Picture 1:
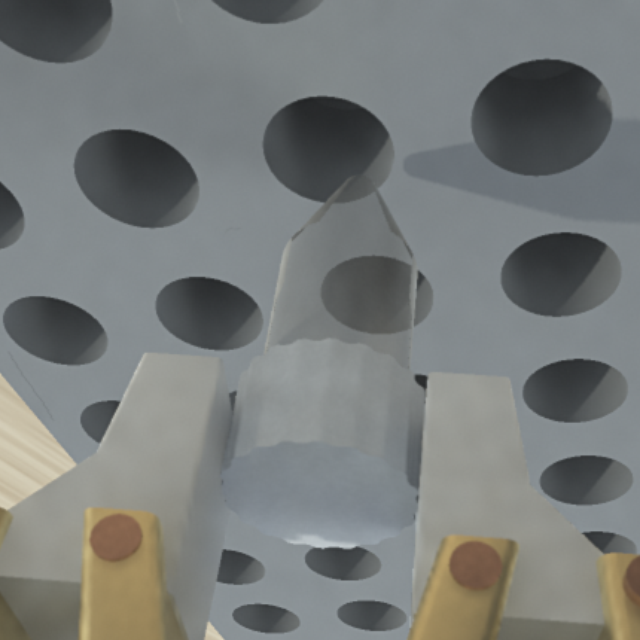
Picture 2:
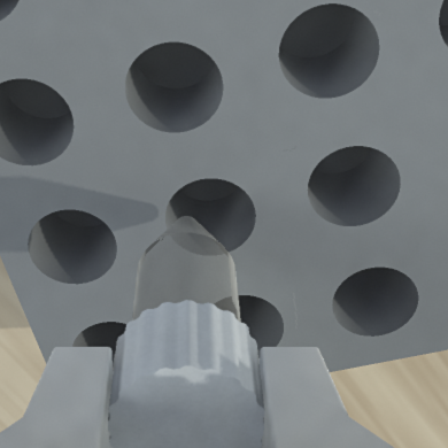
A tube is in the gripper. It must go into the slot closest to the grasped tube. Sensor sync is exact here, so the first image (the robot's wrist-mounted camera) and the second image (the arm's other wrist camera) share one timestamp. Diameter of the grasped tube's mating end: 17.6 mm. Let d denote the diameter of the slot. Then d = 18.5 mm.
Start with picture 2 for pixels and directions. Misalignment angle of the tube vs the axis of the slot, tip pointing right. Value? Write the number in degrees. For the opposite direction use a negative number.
0.0
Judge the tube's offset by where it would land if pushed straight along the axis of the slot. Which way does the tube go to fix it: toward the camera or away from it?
Away from the camera, 2 mm.
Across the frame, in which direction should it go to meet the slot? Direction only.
right
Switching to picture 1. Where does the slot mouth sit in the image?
[328, 152]
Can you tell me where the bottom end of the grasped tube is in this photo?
[360, 187]
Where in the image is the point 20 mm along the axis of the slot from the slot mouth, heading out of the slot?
[311, 253]
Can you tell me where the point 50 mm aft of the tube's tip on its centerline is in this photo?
[319, 494]
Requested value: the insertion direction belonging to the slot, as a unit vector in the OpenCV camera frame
[0.09, -0.81, 0.58]
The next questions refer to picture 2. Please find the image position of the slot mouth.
[210, 218]
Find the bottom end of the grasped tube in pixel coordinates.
[186, 225]
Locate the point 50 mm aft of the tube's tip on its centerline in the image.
[186, 424]
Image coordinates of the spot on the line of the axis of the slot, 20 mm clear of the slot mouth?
[213, 277]
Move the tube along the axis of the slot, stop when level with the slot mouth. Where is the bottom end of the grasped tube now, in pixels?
[186, 211]
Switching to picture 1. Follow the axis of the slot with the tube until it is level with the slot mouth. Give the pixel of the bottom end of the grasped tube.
[363, 163]
